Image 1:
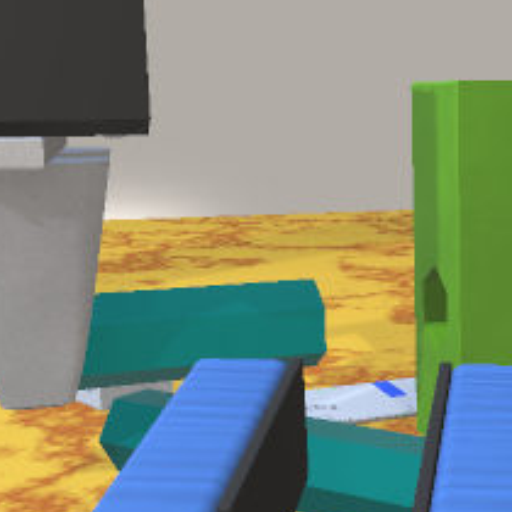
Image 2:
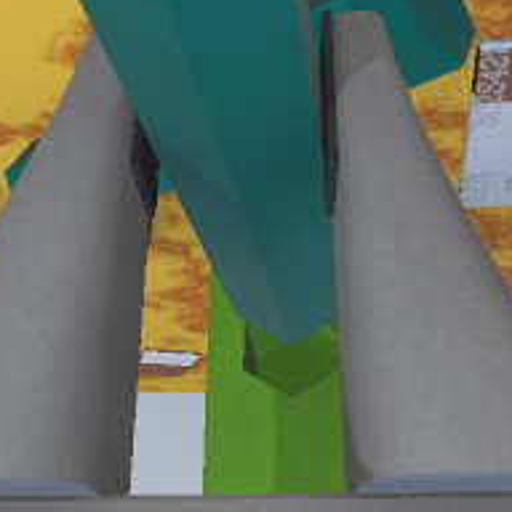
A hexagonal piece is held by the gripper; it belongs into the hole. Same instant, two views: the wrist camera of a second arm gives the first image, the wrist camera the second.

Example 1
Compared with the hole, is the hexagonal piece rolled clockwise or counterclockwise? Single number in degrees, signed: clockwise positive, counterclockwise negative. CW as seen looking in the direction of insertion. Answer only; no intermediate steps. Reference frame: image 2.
0
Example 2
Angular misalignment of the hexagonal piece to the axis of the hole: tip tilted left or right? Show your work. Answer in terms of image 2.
Tip at [291, 283]
50 mm back along its center line: [257, 170]
If it were straight, that would be at [274, 168]
The difference has a component of 17.7 px left
At about 6.9 px/mm, that's 17.7 / 6.9 = 2.6 mm
Its tail end leans asin(2.6 / 50) = 3° that way, so its tip points right
Answer: Right
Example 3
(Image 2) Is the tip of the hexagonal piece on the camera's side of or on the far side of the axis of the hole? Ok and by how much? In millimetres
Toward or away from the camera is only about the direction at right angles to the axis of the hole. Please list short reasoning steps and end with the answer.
Image 2: tip at [291, 283], hole at [291, 340]
Image 1: tip at [315, 322], hole at [435, 308]
Let g be the gap along the axis, d the offset away from image 2's camera, and s the offset to the right in image 2
s ≈ 1.8 mm
In image 2 it looks 10.3 mm out along the axis: 0.27 g + 0.96 d - 0.02 s = 10.3
In image 1 it looks 32.2 mm out along the axis: 0.95 g + 0.02 d + 0.31 s = 32.2
Solving: g = 33.3 mm, d = 1.4 mm
Answer: Far side, 1.4 mm
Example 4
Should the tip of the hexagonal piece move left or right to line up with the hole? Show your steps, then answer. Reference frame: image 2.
Tip at [291, 283], hole at [291, 340]
Gap along the axis ≈ 33.2 mm
Pushed straight in, it lands at [298, 333]
Its miss has a component of 8.3 px right
Scale that way ≈ 4.53 px/mm
Offset = 8.3 / 4.53 = 1.8 mm
Answer: Left
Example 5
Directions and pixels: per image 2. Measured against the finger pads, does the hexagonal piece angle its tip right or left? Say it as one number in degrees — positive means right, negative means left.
5
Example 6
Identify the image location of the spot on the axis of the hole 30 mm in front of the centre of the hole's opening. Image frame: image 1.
[328, 317]
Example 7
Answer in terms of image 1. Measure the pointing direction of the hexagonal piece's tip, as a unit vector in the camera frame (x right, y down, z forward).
[0.90, -0.06, 0.42]
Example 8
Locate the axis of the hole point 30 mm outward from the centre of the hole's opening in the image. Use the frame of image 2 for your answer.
[283, 297]
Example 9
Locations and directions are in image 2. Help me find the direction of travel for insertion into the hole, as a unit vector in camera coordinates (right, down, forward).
[0.07, 0.55, 0.83]
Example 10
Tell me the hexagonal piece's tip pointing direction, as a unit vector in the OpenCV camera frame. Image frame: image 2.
[0.12, 0.54, 0.83]
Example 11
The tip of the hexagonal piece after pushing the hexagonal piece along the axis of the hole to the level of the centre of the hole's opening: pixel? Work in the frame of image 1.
[433, 313]
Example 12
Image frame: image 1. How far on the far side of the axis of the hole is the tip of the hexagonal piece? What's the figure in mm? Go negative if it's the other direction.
1.9
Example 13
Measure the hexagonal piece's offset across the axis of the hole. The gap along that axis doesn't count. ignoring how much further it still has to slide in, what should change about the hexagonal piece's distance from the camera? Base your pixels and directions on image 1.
make it closer
